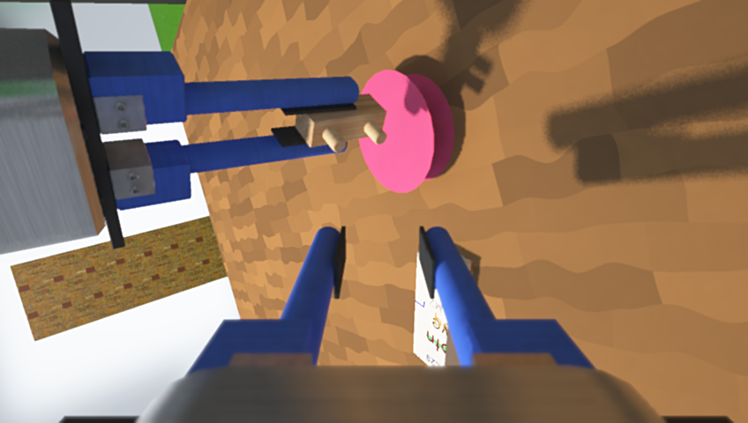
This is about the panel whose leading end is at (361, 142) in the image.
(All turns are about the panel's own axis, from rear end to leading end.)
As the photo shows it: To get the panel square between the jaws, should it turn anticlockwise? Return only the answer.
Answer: No
